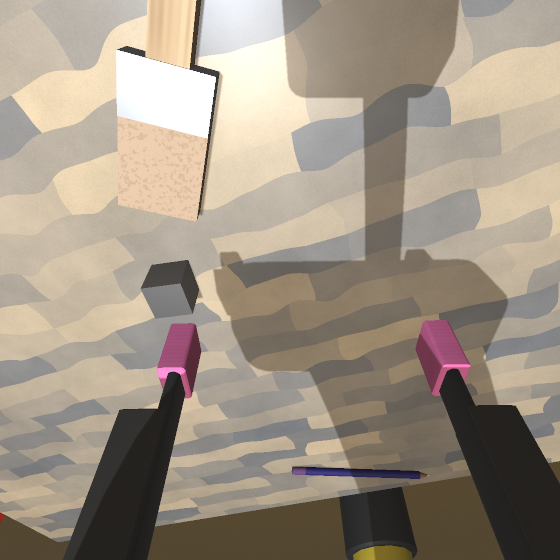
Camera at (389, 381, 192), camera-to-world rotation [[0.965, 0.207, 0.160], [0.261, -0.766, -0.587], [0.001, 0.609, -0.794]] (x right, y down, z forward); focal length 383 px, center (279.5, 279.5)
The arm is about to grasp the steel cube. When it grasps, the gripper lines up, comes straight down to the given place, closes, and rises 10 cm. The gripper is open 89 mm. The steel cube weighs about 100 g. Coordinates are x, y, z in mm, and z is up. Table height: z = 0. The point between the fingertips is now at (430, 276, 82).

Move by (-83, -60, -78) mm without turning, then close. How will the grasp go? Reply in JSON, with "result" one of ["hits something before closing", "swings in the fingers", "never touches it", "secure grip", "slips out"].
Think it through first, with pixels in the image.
Open fingertips: (73, 287) and (215, 285)
Their height above the table: 4 mm
Way in: clear.
The fingers overlap it by 19 mm from their tips.
Width at the pads: 23 mm
Once gripped, the pads press on it head-on.
Weight: about 100 g
Center of mass: (171, 289), 4 mm horizontally from the middle of where it's gripped
The pads can hold that.
Answer: {"result": "secure grip"}
